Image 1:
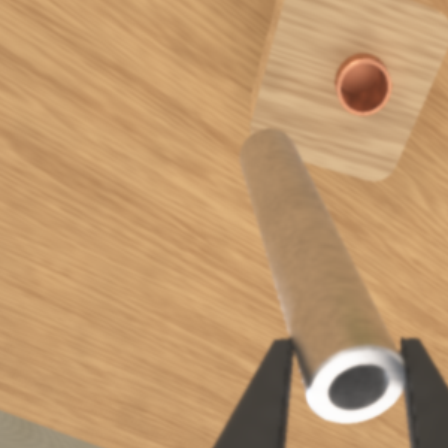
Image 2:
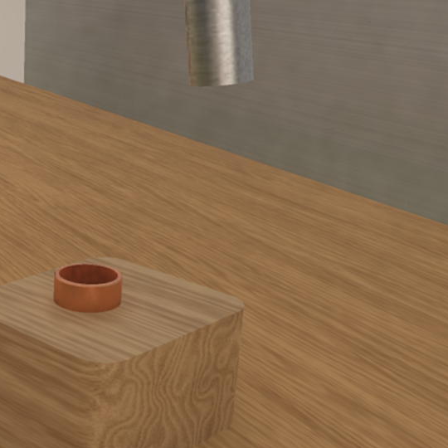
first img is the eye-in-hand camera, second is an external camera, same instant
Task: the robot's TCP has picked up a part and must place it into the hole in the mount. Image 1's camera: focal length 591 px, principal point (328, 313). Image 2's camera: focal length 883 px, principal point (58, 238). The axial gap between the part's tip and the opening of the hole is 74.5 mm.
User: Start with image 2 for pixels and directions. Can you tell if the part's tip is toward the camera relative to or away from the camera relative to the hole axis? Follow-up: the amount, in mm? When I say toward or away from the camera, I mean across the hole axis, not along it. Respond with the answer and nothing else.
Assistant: toward, 15 mm
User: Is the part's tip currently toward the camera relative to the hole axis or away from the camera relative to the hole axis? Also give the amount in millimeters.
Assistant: toward, 15 mm
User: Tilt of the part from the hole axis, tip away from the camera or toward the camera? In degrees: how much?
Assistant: toward, 2°
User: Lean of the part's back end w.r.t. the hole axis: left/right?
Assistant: left
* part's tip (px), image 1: (268, 157)
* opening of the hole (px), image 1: (364, 88)
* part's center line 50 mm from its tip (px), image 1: (294, 224)
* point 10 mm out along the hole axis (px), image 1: (367, 95)
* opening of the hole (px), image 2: (88, 274)
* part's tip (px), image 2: (221, 82)
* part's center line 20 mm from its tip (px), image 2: (217, 18)
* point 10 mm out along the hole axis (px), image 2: (89, 248)
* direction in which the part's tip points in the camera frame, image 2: [0.11, 0.96, 0.26]
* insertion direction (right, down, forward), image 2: [-0.03, 0.95, 0.30]
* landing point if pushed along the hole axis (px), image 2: (202, 296)
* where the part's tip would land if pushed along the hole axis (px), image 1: (267, 88)
